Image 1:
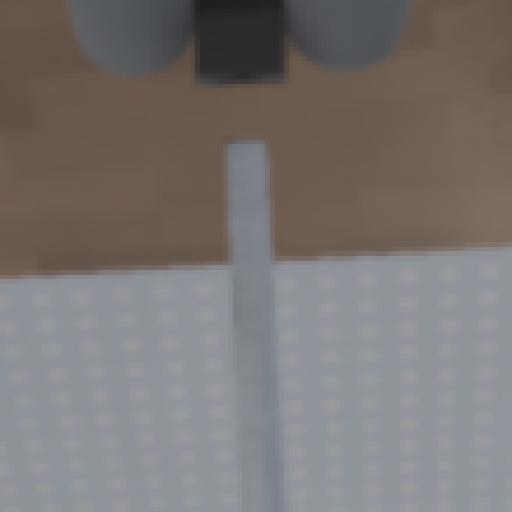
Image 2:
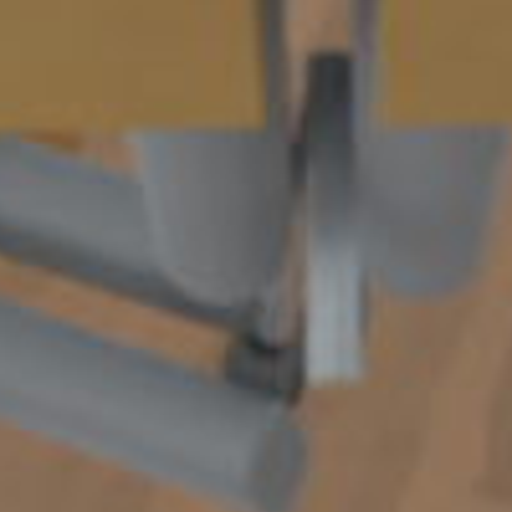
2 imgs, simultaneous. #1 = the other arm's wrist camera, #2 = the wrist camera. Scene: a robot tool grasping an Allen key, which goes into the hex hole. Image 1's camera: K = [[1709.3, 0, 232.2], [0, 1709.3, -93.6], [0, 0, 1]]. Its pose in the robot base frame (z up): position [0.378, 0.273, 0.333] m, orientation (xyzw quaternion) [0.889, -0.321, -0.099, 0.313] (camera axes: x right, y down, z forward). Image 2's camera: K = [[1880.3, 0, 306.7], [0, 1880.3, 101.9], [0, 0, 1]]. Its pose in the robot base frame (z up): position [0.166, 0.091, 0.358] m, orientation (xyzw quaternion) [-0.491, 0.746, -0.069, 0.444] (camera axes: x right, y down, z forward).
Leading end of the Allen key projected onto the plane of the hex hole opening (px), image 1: (243, 81)
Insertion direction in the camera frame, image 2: [0.01, 0.40, 0.92]

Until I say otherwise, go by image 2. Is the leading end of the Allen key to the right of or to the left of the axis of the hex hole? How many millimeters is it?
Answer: Right, 1.3 mm
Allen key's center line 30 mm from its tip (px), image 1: (261, 461)
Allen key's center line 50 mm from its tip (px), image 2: (310, 173)
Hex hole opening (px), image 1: (241, 80)

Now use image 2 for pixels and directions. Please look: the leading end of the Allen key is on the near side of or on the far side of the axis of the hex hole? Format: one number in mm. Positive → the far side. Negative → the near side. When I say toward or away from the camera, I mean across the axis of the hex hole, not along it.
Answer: -0.5
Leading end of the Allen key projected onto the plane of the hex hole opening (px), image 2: (276, 342)
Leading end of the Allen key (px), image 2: (275, 329)
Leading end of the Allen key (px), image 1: (244, 139)
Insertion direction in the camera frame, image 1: [-0.02, -0.98, 0.21]

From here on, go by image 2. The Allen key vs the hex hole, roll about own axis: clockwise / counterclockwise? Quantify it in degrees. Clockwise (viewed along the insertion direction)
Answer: Can't tell exactly from this view: probably between 17.0° counterclockwise and 50.0° counterclockwise. I'd look again from closer, or from another side.
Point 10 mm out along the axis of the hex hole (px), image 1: (244, 185)
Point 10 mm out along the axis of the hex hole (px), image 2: (263, 314)
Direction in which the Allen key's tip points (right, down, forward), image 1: [-0.05, -0.99, 0.12]
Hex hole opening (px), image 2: (265, 339)

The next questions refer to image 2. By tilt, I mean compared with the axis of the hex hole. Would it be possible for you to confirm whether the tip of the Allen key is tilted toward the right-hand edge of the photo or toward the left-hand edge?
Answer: It is tilted toward the left-hand edge.

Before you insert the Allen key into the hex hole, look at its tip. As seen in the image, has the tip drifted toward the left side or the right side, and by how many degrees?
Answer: The left side, 4.9 degrees
